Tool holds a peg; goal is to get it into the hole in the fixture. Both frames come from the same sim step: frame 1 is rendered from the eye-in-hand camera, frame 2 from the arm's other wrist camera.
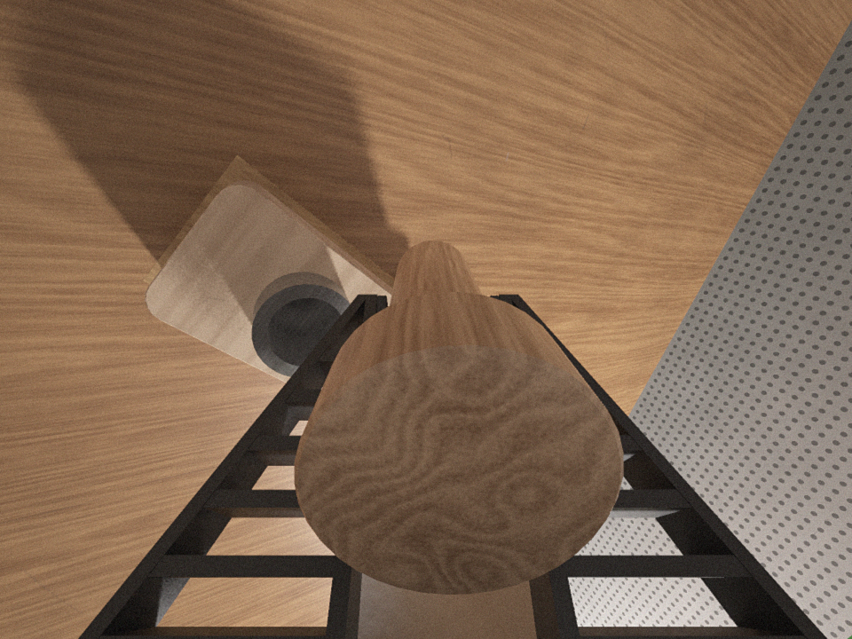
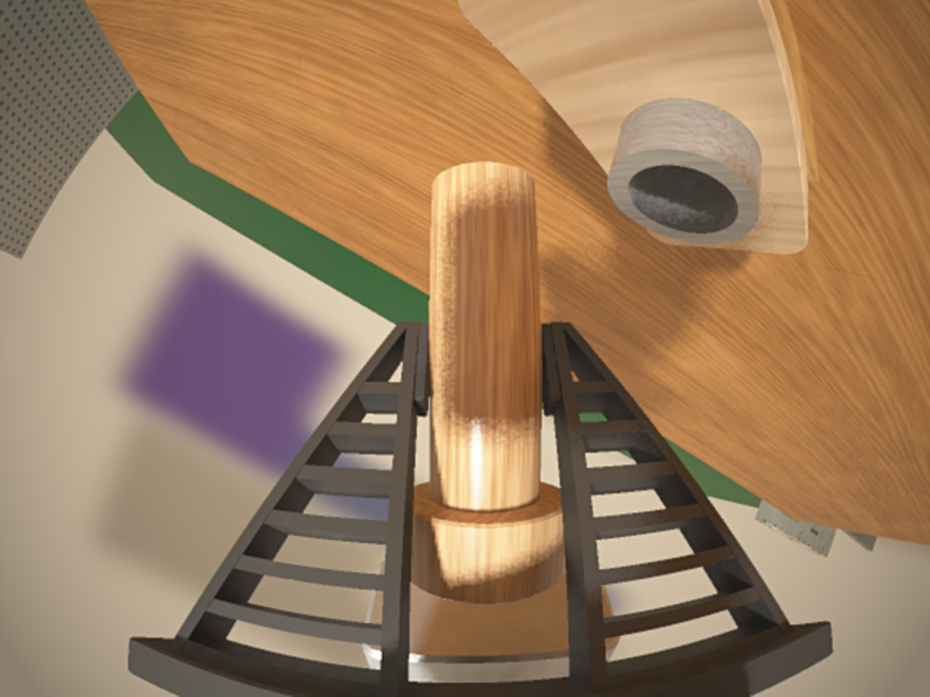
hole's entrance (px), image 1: (307, 333)
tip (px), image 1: (432, 276)
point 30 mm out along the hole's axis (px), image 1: (321, 396)
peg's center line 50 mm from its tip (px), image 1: (444, 377)
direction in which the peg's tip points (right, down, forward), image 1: [0.00, -0.39, 0.92]
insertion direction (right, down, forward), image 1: [-0.35, -0.37, 0.86]
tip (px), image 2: (483, 187)
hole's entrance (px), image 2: (682, 202)
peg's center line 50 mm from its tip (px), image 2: (485, 461)
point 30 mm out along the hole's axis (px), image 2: (641, 372)
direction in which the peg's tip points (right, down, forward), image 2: [0.00, -1.00, 0.08]
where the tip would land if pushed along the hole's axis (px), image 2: (492, 166)
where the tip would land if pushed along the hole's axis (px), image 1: (425, 271)

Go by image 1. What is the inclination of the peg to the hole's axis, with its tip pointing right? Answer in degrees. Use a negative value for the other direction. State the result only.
21

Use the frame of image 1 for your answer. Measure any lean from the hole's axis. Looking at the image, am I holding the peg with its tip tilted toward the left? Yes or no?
No

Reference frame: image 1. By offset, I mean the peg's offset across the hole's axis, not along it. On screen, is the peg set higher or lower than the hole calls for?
higher
